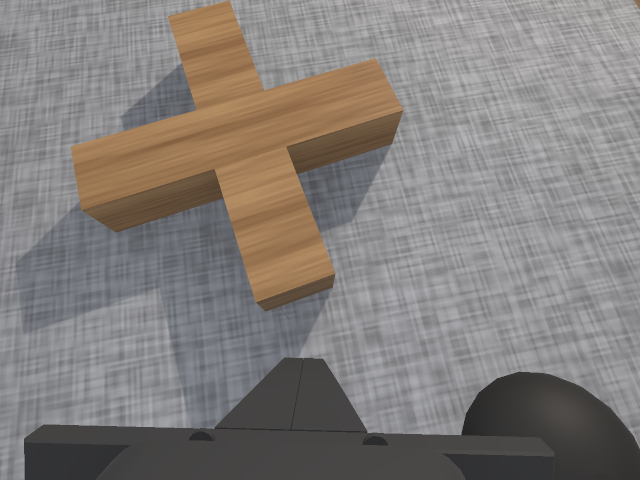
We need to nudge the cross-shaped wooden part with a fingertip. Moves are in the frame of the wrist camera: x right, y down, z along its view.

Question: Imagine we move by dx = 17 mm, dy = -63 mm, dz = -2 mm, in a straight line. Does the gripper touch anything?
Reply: Yes.

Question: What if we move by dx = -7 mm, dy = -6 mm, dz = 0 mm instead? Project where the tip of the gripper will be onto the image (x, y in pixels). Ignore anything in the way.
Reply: (283, 352)

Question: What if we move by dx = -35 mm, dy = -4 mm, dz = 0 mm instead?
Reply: (207, 358)

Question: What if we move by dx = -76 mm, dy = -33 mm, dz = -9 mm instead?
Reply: (81, 281)

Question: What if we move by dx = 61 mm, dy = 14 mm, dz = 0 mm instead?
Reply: (471, 406)

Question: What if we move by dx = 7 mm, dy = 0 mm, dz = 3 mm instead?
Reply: (322, 364)
